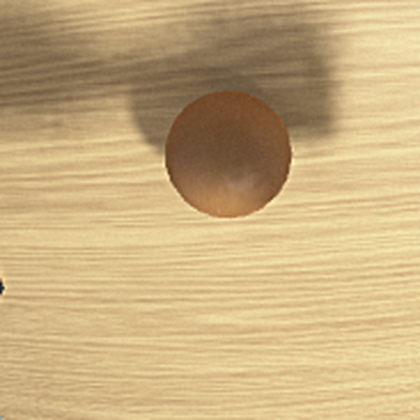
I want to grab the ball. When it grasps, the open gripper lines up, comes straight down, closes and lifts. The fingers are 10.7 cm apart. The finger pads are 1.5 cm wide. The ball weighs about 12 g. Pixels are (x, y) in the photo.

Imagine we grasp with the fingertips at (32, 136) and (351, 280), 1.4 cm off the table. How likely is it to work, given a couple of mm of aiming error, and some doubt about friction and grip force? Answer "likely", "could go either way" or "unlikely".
unlikely
